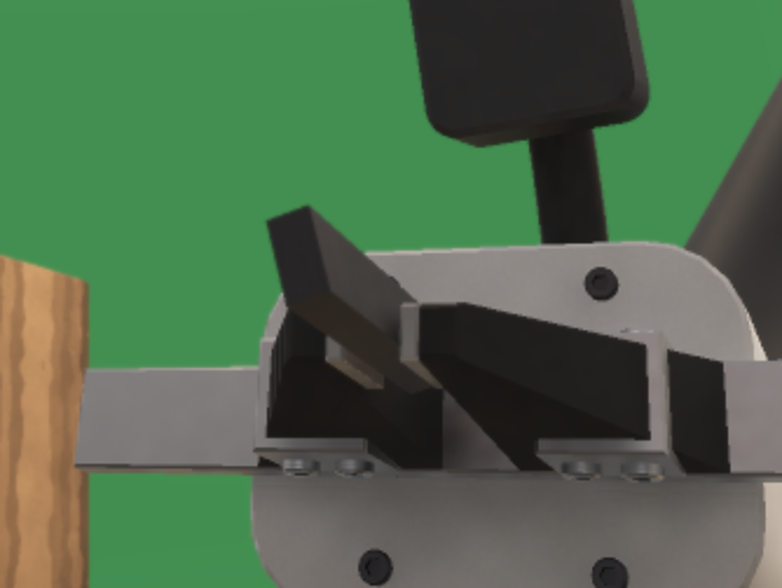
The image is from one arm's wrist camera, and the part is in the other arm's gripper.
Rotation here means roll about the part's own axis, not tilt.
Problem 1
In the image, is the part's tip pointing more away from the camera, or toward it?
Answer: toward
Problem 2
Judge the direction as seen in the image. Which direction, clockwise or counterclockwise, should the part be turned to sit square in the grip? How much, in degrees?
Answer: clockwise, 18 degrees
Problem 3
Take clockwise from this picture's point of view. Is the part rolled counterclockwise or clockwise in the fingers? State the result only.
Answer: counterclockwise
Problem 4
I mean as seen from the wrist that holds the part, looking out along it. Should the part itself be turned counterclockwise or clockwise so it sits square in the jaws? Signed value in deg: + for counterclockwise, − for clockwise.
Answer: 18
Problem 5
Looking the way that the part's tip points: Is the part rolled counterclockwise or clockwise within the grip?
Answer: clockwise
